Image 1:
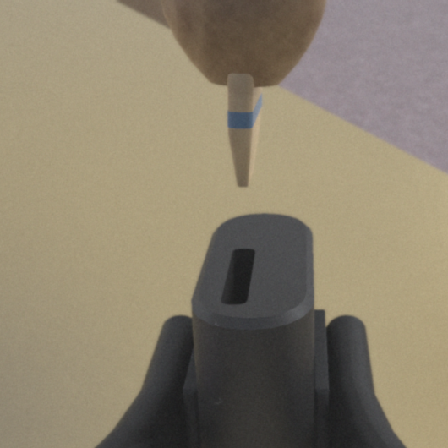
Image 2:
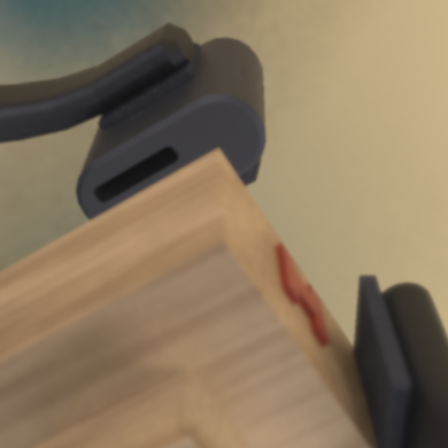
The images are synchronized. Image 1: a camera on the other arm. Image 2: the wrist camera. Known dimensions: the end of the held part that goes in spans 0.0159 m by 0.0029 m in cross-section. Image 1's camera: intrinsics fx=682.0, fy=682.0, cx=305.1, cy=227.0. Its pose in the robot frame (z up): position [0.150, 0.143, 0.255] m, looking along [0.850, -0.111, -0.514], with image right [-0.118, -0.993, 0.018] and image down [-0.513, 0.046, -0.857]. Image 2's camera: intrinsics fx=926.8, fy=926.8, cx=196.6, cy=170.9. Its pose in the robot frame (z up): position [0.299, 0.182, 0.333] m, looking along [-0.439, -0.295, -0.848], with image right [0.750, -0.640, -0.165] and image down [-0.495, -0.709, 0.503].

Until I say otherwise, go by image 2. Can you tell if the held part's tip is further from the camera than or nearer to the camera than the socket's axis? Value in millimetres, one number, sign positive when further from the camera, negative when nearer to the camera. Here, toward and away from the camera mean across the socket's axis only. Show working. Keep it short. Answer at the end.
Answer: Image 2: tip at (157, 193), socket at (135, 174)
Image 1: tip at (245, 178), socket at (239, 274)
Let g be the gap along the axis, d the offset away from image 2's camera, and s the offset to the right in image 2
s ≈ 4.1 mm
In image 2 it looks 2.0 mm out along the axis: 0.44 g + 0.9 d - 0.03 s = 2.0
In image 1 it looks 12.3 mm out along the axis: 0.9 g - 0.35 d + 0.27 s = 12.3
Solving: g = 11.2 mm, d = -3.1 mm
Answer: -3.1
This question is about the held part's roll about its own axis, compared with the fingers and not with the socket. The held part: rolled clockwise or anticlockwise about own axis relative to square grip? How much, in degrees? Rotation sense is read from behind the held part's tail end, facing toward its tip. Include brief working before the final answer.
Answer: Across its tip, its midline runs from (136, 205) to (178, 181)
Square in the fingers, that would run from (132, 193) to (182, 193)
So it's rolled about 32° anticlockwise
Answer: Anticlockwise, 32°
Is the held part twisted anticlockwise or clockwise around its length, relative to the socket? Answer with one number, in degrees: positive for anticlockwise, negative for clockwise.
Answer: -1
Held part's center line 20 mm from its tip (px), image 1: (246, 17)
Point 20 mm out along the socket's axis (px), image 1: (233, 121)
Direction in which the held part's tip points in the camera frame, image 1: [-0.04, 0.94, 0.35]
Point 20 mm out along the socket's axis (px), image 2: (120, 232)
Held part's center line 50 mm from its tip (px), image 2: (139, 409)
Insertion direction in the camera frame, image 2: [0.05, -0.42, 0.90]
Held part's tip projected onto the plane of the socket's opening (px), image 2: (163, 163)
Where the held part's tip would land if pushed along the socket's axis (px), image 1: (248, 257)
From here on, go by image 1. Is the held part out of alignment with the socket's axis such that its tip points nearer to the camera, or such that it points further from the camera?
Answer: Nearer
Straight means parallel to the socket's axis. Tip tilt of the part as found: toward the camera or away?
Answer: As found, the tip is tilted 2° toward the camera.
